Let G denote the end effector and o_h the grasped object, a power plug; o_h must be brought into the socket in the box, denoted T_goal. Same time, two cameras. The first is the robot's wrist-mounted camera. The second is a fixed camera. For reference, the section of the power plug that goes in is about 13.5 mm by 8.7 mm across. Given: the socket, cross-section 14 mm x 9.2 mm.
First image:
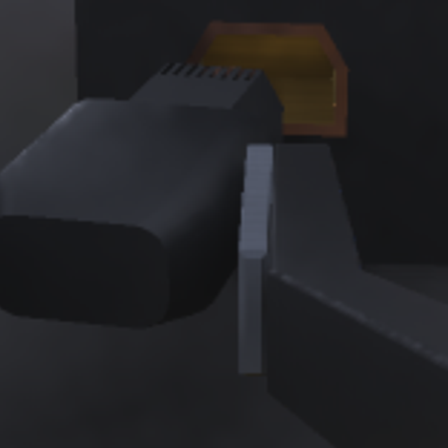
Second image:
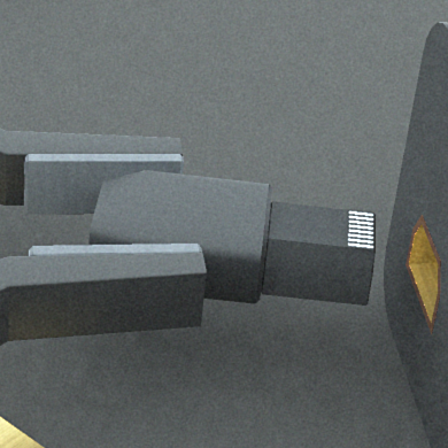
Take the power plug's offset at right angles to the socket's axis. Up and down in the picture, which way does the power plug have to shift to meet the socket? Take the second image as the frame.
Down
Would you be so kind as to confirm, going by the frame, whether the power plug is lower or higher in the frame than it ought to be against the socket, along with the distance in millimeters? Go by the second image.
Higher, 2.2 mm
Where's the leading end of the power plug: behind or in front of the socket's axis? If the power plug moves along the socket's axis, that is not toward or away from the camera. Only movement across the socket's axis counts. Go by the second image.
Behind
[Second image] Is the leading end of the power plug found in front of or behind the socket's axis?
Behind
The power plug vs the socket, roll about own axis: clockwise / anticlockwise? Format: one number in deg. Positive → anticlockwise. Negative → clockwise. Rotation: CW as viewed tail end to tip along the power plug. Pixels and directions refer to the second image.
1
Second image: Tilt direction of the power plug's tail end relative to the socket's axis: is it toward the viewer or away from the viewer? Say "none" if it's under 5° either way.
Away
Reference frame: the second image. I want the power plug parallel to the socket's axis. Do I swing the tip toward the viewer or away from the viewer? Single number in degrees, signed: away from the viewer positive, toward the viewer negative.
10
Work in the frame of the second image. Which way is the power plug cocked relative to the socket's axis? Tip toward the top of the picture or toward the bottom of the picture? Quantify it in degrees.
7° down
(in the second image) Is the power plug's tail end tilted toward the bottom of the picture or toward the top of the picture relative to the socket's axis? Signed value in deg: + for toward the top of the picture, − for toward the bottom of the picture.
7
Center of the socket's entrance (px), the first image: (266, 79)
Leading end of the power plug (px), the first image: (216, 108)
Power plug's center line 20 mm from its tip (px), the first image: (156, 178)
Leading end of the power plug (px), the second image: (371, 254)
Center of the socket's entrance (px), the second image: (424, 268)
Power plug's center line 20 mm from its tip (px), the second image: (238, 240)
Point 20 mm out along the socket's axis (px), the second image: (292, 271)
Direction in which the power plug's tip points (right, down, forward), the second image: [0.99, 0.11, 0.07]
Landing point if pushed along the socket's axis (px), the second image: (416, 254)
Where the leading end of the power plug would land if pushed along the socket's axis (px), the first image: (219, 87)
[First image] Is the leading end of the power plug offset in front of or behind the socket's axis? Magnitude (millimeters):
1.4 mm behind
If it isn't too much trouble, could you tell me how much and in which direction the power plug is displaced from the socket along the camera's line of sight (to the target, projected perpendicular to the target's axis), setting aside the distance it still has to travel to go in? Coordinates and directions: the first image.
1.4 mm away from the camera
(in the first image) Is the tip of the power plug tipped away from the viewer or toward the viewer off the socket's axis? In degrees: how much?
2° toward
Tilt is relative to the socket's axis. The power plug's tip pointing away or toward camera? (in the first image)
toward
